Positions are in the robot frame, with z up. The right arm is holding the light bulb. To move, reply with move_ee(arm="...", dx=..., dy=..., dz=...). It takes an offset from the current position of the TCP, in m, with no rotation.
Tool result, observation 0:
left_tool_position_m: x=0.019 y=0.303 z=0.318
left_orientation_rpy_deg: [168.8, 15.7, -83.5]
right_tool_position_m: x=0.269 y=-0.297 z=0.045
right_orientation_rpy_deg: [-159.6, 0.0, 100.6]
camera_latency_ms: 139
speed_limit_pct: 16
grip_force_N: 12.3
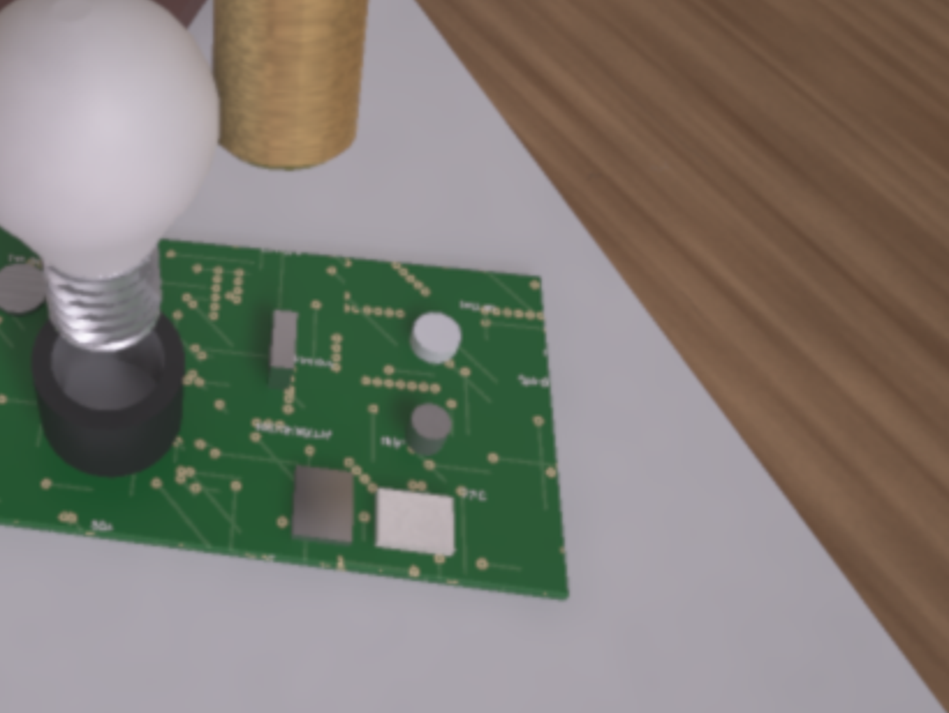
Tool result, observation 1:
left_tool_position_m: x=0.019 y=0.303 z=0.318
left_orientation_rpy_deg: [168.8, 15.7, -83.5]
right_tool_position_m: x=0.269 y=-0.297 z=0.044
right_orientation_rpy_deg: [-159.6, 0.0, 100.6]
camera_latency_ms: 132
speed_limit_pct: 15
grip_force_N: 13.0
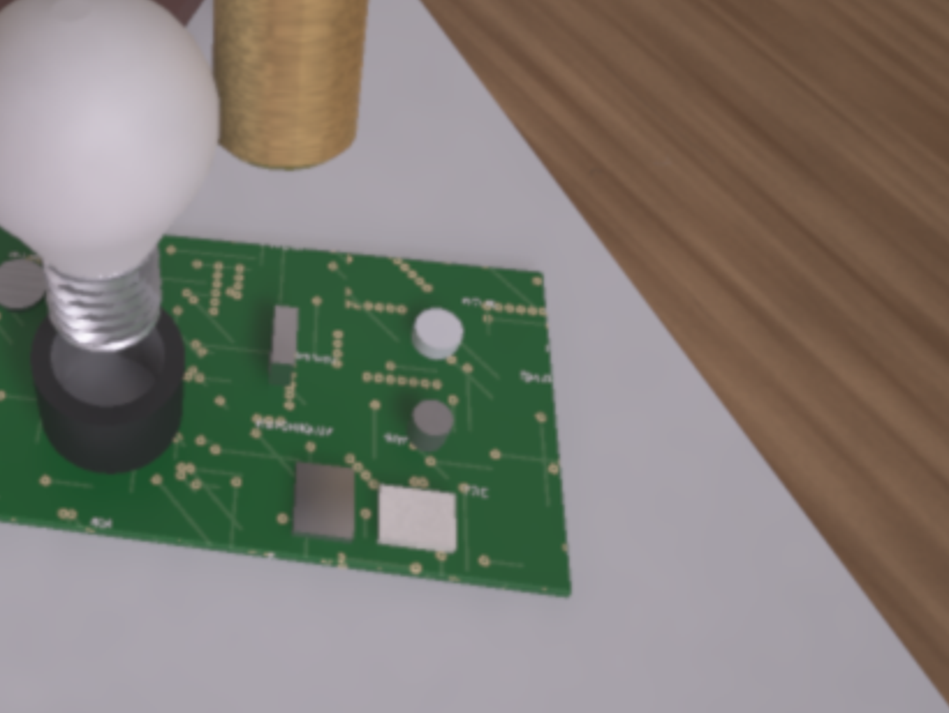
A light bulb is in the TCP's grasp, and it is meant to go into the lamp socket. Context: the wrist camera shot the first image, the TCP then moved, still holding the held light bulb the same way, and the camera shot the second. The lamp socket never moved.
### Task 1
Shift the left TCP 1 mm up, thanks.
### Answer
move_ee(arm="left", dx=0.000, dy=0.000, dz=0.001)
